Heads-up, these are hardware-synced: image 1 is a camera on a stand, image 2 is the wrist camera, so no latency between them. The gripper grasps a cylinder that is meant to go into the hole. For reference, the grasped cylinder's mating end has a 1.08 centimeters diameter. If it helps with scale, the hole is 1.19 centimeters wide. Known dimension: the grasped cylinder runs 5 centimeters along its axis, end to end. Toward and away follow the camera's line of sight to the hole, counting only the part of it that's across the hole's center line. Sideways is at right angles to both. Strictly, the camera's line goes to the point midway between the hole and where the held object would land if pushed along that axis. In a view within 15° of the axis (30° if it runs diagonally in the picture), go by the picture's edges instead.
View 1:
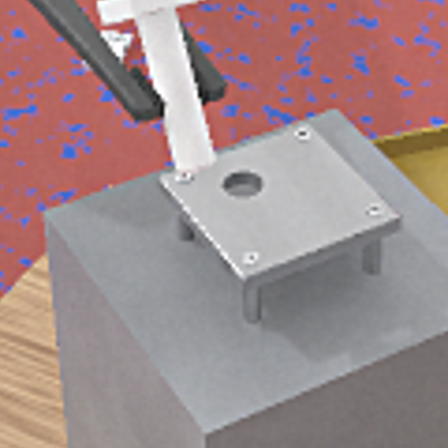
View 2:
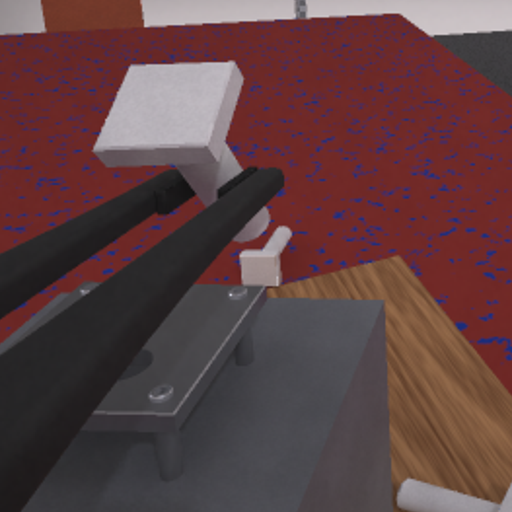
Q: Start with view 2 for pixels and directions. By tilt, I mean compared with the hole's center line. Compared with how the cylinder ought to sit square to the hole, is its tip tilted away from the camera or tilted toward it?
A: Away from the camera
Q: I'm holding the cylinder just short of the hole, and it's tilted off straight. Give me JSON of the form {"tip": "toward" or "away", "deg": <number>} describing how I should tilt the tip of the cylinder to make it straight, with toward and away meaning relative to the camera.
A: {"tip": "toward", "deg": 30}
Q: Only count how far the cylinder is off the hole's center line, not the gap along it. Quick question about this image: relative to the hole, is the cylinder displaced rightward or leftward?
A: It's displaced rightward.
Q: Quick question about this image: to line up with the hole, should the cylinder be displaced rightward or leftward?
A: It should be displaced leftward.
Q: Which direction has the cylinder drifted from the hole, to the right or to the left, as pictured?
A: It has drifted to the right.
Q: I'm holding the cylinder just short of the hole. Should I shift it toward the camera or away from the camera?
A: I should shift it toward the camera.
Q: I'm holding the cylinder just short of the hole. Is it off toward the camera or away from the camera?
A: It's off away from the camera.
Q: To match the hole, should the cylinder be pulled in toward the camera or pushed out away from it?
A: Pulled in
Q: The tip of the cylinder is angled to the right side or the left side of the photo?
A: It is angled to the right side.
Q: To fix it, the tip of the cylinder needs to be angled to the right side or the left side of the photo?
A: It needs to be angled to the left side.
